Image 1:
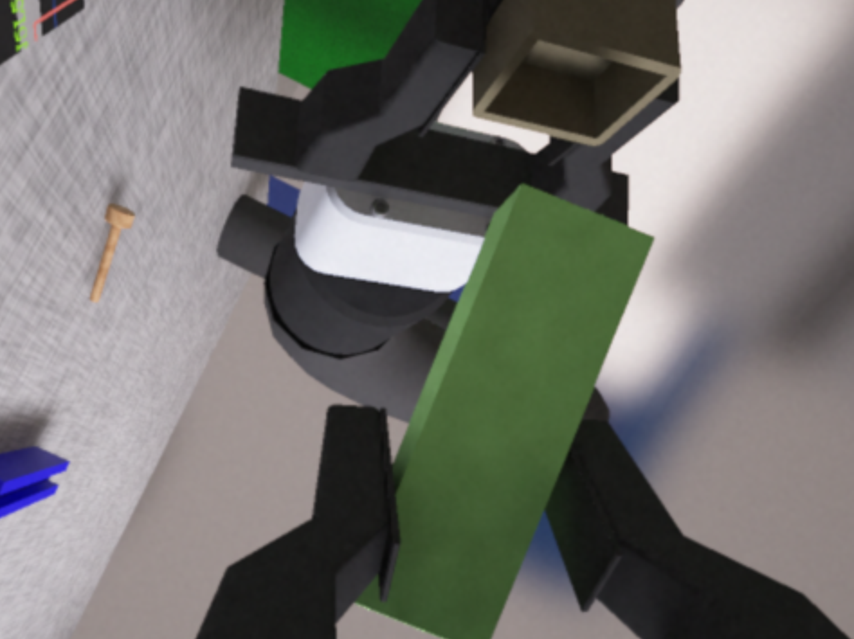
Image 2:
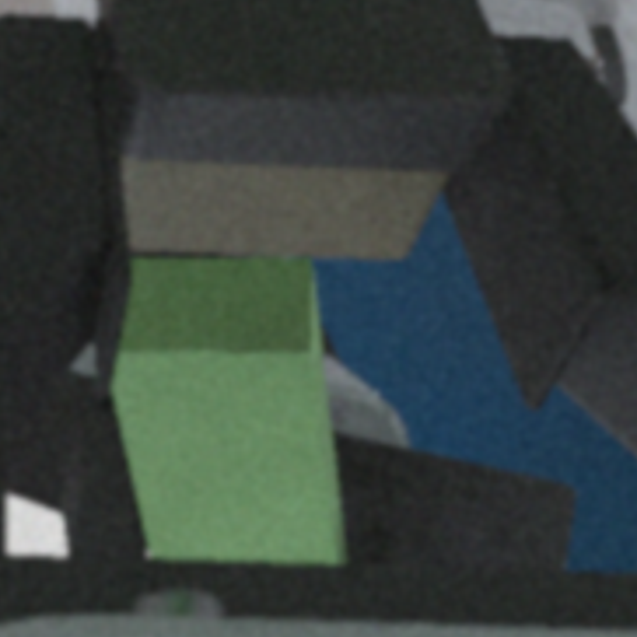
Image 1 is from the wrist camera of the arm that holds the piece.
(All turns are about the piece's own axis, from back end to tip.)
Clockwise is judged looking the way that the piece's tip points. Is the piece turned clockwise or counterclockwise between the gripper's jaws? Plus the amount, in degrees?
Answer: 2° counterclockwise
